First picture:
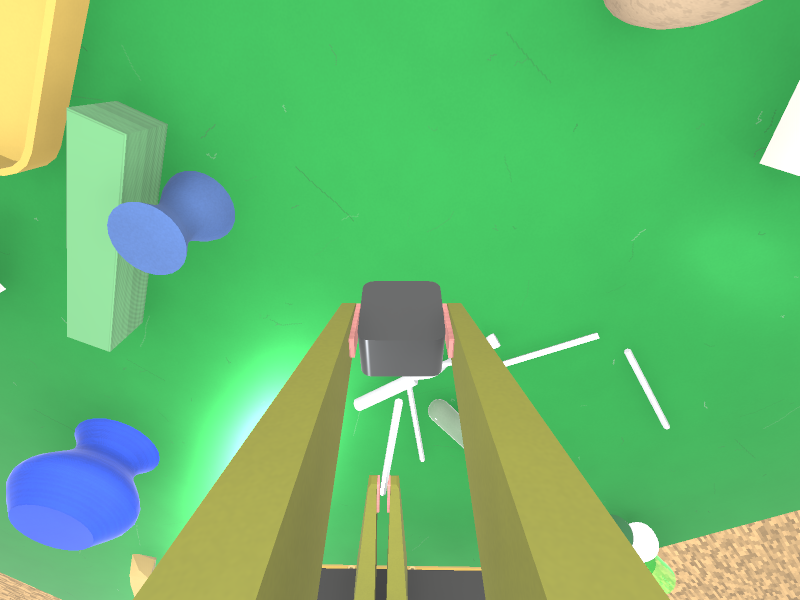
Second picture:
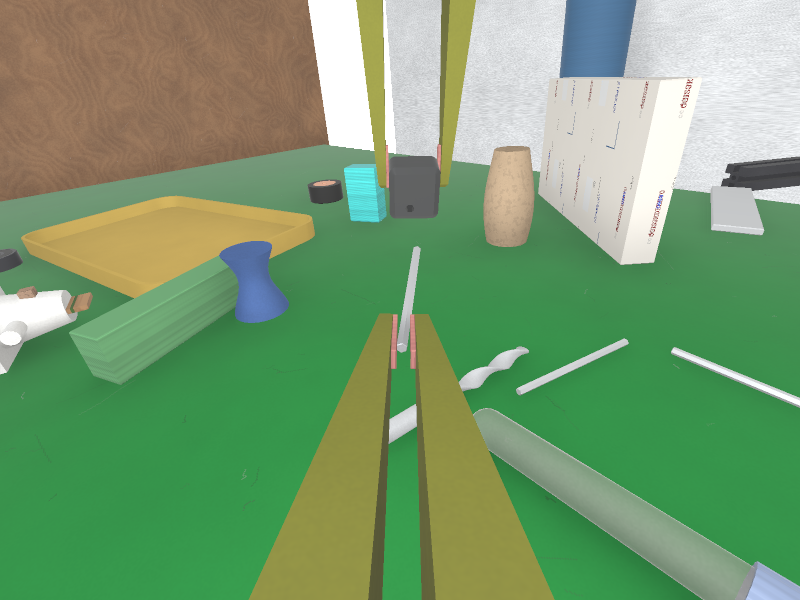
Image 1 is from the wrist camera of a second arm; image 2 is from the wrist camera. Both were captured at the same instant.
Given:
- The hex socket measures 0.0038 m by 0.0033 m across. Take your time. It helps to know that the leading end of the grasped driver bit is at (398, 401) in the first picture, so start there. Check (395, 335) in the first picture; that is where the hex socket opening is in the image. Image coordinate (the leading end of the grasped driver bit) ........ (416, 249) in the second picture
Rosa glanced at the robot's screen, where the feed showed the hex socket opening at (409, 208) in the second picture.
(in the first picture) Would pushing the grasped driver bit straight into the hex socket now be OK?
Not yet. Swing the grasped driver bit's back end 7.4° to the right and 6.4° further from the camera, pivoting on its tip. Roll it 24.0° clockwise, as seen from its back end. Move the grasped driver bit 1.0 mm to the left. Then push it straight in.

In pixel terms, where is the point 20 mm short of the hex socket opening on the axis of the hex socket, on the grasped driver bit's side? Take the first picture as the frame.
(395, 377)

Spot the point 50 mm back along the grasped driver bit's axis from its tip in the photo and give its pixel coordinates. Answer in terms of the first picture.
(384, 481)

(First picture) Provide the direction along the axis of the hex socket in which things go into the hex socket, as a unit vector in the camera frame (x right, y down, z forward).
[0.00, -0.76, -0.65]

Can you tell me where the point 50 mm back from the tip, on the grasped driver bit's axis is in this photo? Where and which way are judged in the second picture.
(404, 327)

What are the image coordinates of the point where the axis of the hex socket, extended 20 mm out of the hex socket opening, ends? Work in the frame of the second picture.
(412, 230)

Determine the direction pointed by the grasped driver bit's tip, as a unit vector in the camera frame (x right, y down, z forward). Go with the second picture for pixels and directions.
[0.10, -0.52, 0.85]

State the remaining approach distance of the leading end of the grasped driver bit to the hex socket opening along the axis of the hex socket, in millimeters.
33.9 mm

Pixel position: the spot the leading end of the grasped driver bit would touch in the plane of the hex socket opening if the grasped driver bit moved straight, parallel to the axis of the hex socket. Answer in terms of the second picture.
(412, 209)

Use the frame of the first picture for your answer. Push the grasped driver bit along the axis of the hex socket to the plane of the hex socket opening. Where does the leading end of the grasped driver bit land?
(398, 334)

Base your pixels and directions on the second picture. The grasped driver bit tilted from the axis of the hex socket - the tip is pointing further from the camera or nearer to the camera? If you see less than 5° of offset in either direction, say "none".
further

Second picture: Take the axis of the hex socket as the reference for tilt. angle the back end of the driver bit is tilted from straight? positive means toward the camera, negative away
+7.3°
